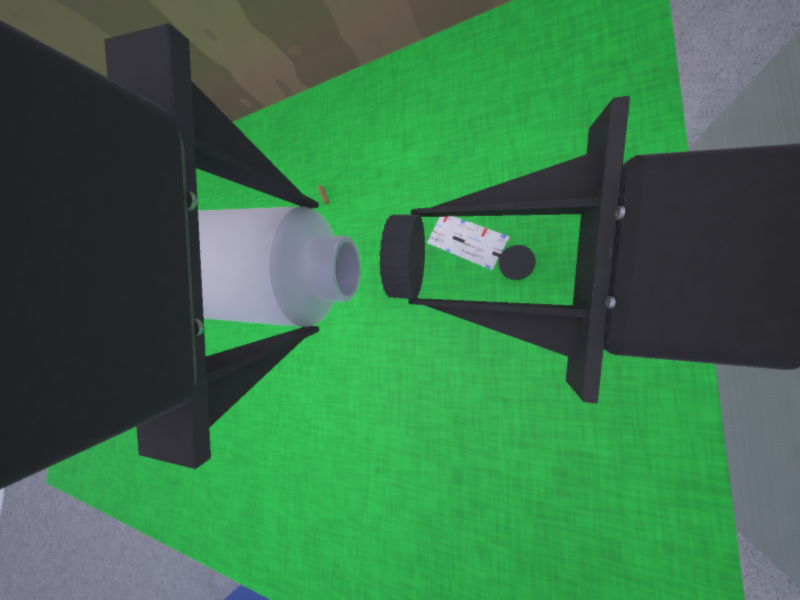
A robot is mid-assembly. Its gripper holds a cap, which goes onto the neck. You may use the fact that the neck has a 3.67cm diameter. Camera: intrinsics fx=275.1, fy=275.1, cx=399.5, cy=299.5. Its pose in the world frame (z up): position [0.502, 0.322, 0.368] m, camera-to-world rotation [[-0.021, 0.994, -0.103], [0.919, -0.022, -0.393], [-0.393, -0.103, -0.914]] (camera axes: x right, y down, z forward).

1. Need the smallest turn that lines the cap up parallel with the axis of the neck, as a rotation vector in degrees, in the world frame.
[0, 0, 1]
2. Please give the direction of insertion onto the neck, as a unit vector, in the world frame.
[-0.06, -0.99, 0.16]
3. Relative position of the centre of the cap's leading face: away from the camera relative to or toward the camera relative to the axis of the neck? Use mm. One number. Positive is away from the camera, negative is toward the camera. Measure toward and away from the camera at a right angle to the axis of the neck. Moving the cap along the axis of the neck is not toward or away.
-4.6
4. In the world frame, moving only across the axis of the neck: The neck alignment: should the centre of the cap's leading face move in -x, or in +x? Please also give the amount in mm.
5.8 mm +x
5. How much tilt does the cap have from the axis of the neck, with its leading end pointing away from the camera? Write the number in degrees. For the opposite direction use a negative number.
0
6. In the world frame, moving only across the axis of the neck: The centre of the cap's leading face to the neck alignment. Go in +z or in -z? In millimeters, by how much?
5.9 mm -z
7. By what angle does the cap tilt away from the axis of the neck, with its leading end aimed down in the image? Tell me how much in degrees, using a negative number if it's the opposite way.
-1
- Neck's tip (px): (348, 269)
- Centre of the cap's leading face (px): (392, 257)
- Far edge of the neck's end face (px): (360, 268)
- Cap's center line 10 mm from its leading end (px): (411, 257)
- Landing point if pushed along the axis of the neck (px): (344, 256)
